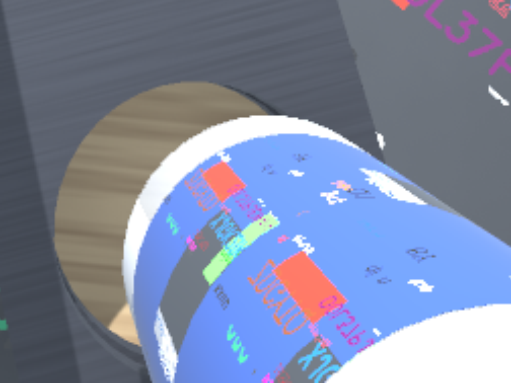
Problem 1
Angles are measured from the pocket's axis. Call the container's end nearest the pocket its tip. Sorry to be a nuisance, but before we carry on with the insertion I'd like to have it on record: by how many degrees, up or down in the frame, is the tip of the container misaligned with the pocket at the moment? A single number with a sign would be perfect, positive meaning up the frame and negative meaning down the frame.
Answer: +9°
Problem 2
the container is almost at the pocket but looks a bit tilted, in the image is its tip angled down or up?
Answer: its tip is angled up.
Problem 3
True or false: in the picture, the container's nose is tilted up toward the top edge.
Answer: True
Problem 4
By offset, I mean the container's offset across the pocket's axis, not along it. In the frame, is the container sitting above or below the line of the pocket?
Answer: Below
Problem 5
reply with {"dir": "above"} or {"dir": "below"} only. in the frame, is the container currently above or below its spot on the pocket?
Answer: {"dir": "below"}
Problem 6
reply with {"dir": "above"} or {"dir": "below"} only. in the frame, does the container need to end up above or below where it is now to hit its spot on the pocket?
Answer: {"dir": "above"}
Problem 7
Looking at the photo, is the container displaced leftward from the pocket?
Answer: No
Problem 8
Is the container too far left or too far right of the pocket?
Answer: right
